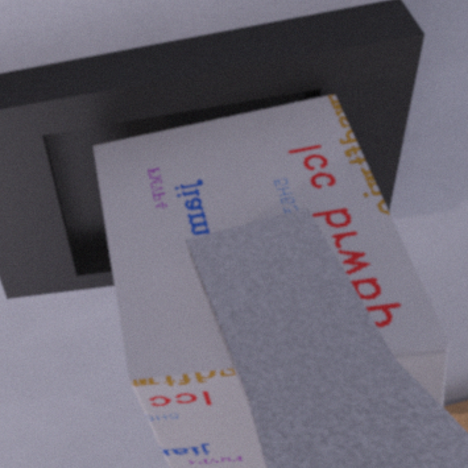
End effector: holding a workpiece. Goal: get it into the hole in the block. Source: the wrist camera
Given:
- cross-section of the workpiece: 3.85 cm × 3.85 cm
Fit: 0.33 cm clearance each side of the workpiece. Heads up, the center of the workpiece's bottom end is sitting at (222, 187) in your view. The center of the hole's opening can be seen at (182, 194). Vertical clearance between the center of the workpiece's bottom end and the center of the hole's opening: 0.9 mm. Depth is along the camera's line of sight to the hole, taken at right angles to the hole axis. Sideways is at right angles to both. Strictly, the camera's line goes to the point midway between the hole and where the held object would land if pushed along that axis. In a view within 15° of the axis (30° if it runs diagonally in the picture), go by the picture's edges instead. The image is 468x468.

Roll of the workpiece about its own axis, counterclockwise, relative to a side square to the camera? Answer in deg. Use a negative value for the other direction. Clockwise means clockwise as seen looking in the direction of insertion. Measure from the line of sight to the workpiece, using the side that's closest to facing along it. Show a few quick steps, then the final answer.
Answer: Across its leading end, its midline runs from (118, 206) to (335, 166)
Square to the camera, that would run from (119, 208) to (335, 163)
So it's rolled about 2° clockwise
So: -2
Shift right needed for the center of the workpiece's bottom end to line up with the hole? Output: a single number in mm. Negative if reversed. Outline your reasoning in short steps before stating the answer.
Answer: Leading end at (222, 187), hole at (182, 194)
Gap along the axis ≈ 0.9 mm
Pushed straight in, it lands at (221, 183)
Its miss has a component of 40.5 px right
Scale that way ≈ 5.73 px/mm
Offset = 40.5 / 5.73 = 7.1 mm
So: -7.1
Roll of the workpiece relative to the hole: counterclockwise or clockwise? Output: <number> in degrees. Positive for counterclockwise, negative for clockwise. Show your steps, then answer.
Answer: Across its leading end, its midline runs from (118, 206) to (335, 166)
Matched to the hole, that would run from (117, 200) to (335, 173)
So it's rolled about 6° counterclockwise
So: 6
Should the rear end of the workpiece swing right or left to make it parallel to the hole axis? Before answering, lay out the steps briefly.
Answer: Leading end at (222, 187)
10 mm back along its center line: (235, 232)
If it were straight, that would be at (237, 231)
The difference has a component of 1.9 px left
At about 6.15 px/mm, that's 1.9 / 6.15 = 0.3 mm
Its rear end leans asin(0.3 / 10) = 2° that way, so its leading end points right
So: right
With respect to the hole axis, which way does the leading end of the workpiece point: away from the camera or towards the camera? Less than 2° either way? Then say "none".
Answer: none
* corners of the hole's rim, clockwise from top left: (42, 135), (321, 88), (306, 247), (76, 276)
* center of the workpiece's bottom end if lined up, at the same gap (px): (183, 198)
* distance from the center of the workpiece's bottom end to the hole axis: 7.1 mm
